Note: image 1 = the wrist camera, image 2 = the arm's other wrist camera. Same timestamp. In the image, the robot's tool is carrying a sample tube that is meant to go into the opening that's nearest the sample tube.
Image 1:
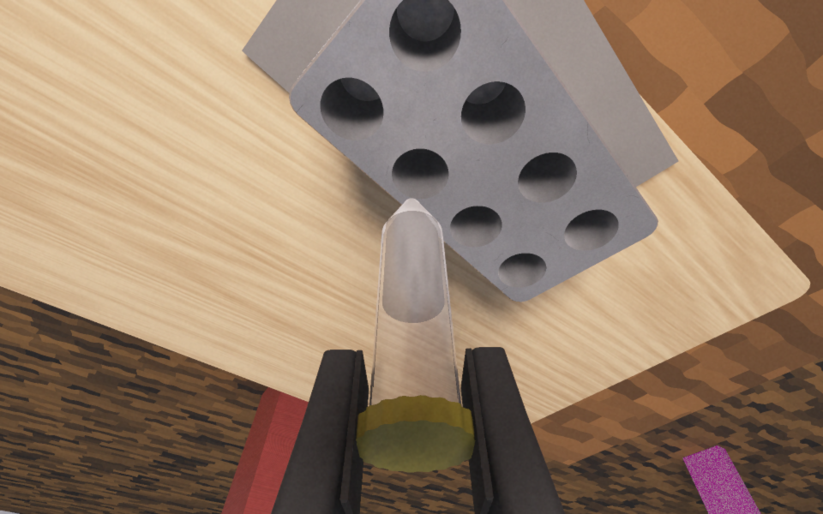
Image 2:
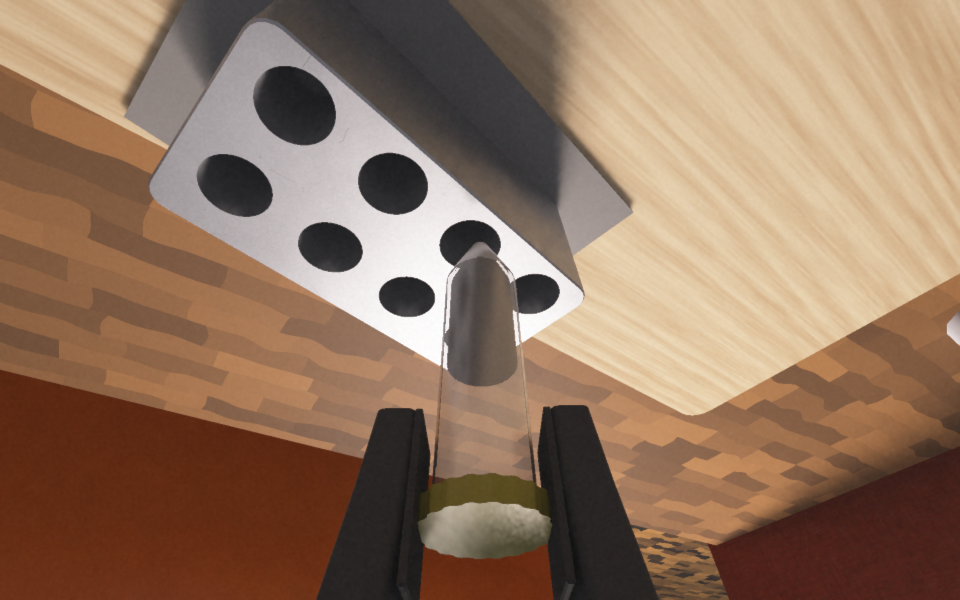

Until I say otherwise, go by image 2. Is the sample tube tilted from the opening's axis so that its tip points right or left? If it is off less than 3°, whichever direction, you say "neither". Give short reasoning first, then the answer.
Tip at (480, 248)
50 mm back along its center line: (482, 352)
If it were straight, that would be at (489, 354)
The difference has a component of 7.0 px left
At about 3.52 px/mm, that's 7.0 / 3.52 = 2.0 mm
Its tail end leans asin(2.0 / 50) = 2° that way, so its tip points right
So: neither
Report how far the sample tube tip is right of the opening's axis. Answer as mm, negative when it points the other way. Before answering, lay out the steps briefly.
Tip at (480, 248), opening at (470, 246)
Gap along the axis ≈ 11.4 mm
Pushed straight in, it lands at (478, 230)
Its miss has a component of 9.5 px right
Scale that way ≈ 2.58 px/mm
Offset = 9.5 / 2.58 = 3.7 mm
So: 3.7
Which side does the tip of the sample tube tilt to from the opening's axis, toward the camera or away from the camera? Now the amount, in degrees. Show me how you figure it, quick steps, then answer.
If it were straight, the sample tube would be seen about 37° from end-on
It's seen about 36° from end-on
Its tail end leans 37 - 36 = 1° toward the camera, so its tip points away from the camera
So: 1° away
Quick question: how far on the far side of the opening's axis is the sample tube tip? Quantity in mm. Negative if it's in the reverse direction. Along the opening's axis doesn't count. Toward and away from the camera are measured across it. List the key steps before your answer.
Image 2: tip at (480, 248), opening at (470, 246)
Image 1: tip at (411, 204), opening at (420, 174)
Let g be the gap along the axis, d the offset away from image 2's camera, and s the offset to the right in image 2
s ≈ 3.7 mm
In image 2 it looks 1.0 mm out along the axis: 0.6 g + 0.8 d - 0.01 s = 1.0
In image 1 it looks 12.0 mm out along the axis: 0.49 g - 0.87 d + 0.05 s = 12.0
Solving: g = 11.3 mm, d = -7.2 mm
So: -7.2
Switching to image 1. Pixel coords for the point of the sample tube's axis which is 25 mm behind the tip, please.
(412, 242)
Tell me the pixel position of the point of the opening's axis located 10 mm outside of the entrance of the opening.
(419, 187)
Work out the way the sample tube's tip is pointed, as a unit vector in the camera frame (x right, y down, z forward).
[-0.01, -0.66, 0.75]
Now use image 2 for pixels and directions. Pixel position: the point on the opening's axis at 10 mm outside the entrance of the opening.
(471, 261)
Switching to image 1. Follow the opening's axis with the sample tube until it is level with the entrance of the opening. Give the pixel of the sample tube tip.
(412, 189)
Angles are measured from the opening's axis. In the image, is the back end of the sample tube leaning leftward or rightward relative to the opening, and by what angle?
Rightward, 2°
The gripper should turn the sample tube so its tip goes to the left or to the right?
So the tip goes to the right.
